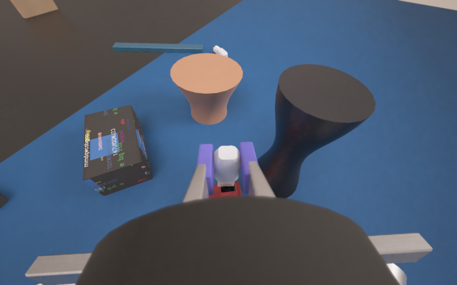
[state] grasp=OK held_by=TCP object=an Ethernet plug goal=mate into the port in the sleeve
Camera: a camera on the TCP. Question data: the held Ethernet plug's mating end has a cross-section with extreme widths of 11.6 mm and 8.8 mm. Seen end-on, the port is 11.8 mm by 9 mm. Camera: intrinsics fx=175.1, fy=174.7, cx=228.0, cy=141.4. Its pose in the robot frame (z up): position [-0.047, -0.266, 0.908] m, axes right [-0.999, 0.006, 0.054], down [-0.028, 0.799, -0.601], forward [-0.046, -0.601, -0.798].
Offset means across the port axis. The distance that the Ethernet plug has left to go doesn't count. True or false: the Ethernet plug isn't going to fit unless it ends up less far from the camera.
False
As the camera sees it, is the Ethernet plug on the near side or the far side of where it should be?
the near side
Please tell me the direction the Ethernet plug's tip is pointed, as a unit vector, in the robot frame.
[-0.01, 0.00, -1.00]
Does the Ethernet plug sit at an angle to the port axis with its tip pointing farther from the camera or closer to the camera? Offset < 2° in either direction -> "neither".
neither
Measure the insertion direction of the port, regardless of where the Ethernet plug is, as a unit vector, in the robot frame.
[-0.08, -0.01, -1.00]
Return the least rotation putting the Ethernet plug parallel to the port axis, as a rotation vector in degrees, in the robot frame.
[0, 4, 0]
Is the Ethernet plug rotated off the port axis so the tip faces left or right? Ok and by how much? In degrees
4° left
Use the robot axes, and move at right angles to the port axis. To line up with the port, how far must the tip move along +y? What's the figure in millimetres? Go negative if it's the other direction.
-4
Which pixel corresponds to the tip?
[225, 182]
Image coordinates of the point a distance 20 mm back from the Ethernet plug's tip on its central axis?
[226, 168]
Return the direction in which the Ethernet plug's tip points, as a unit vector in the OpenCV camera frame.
[-0.04, 0.60, 0.80]
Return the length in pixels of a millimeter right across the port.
1.2
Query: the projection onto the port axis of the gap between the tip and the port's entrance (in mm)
22
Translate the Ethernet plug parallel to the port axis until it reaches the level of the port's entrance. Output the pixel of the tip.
[226, 192]
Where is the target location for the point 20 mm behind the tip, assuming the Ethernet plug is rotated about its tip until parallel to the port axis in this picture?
[224, 168]
